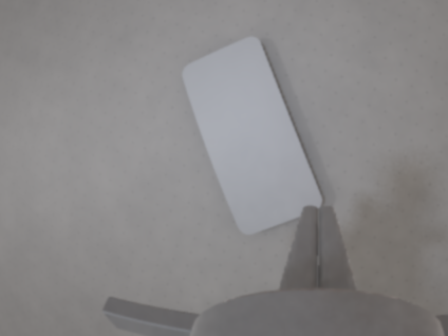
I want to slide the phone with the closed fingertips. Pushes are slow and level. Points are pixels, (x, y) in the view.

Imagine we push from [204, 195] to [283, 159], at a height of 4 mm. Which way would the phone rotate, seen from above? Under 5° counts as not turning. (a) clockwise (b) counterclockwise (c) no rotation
b
